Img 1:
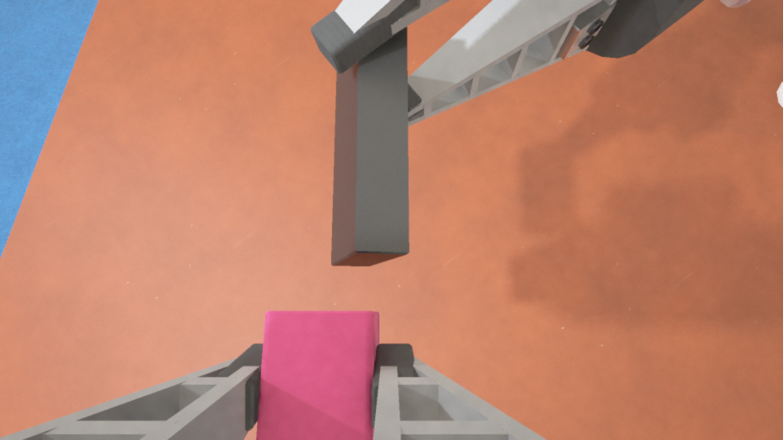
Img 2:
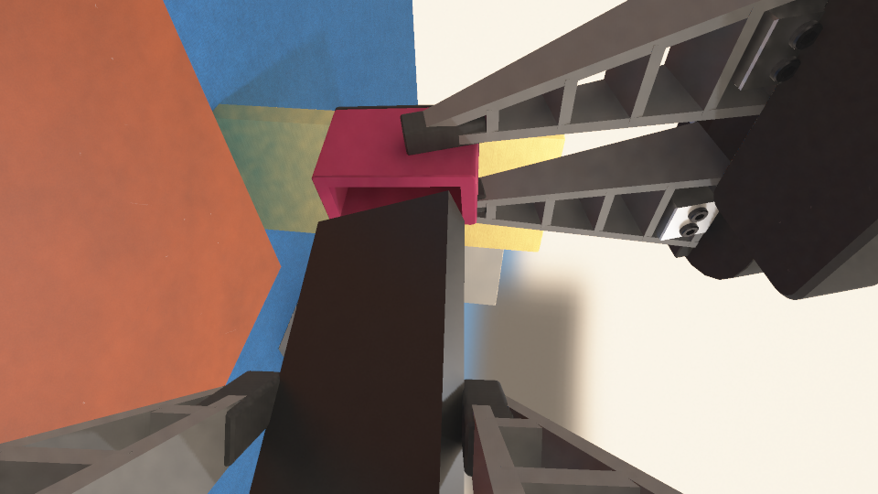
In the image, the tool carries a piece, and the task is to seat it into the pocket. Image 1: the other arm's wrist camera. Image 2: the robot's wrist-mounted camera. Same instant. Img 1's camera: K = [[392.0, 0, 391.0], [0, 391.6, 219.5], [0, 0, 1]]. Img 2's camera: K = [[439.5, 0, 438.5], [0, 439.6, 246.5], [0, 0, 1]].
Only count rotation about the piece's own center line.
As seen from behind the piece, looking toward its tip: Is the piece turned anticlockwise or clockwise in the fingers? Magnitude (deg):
Anticlockwise, 21.9 deg

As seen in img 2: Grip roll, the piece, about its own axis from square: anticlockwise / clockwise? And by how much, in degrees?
Anticlockwise, 21.9 deg
